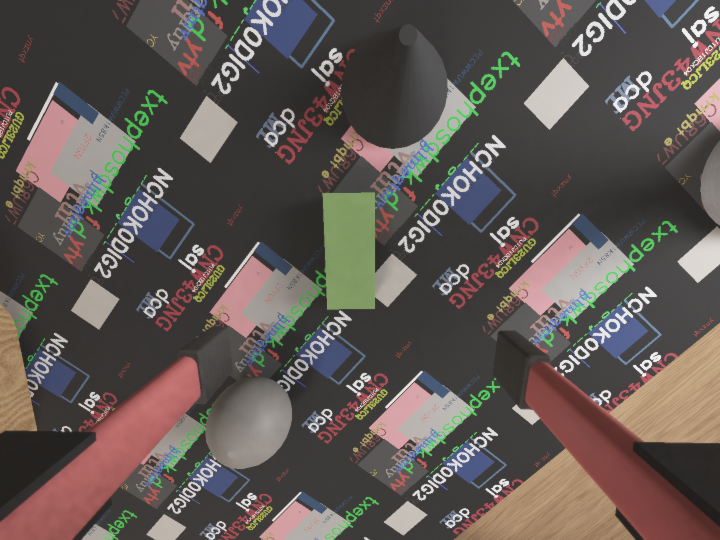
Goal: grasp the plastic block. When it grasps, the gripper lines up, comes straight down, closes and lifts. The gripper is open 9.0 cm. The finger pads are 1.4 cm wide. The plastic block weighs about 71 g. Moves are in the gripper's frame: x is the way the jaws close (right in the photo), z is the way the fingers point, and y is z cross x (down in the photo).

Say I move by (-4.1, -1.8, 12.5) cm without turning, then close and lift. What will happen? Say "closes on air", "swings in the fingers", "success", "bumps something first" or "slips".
bumps something first

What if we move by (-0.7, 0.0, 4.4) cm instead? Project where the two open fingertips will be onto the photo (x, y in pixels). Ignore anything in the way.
(260, 305) and (438, 307)

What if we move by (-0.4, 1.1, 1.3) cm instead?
(240, 357) and (466, 361)

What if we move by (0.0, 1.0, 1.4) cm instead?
(250, 353) and (474, 356)

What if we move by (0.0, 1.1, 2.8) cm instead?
(263, 341) and (461, 344)
